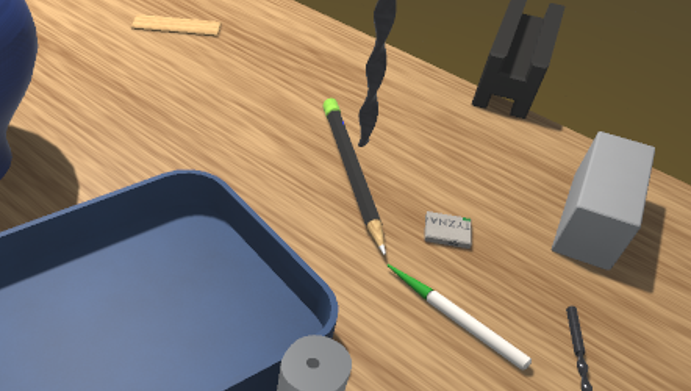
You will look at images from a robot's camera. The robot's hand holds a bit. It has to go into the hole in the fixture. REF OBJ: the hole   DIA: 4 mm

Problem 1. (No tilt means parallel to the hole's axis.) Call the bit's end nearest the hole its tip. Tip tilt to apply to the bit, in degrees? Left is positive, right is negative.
+3°
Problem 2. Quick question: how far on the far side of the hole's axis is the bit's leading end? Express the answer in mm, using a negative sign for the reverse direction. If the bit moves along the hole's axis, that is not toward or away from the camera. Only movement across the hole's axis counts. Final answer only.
0
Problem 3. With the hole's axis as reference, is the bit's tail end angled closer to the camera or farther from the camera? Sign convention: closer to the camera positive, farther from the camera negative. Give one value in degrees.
0
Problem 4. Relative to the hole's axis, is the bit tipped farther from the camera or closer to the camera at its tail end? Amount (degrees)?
0 deg
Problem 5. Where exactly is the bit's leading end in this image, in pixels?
[363, 142]
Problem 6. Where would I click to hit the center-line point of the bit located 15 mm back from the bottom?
[375, 69]
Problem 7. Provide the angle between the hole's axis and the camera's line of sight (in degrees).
37
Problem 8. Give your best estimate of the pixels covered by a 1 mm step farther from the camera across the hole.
2.7
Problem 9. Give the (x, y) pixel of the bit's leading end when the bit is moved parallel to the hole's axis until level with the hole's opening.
[314, 364]
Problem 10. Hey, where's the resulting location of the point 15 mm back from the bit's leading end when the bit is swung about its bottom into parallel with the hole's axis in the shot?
[379, 70]
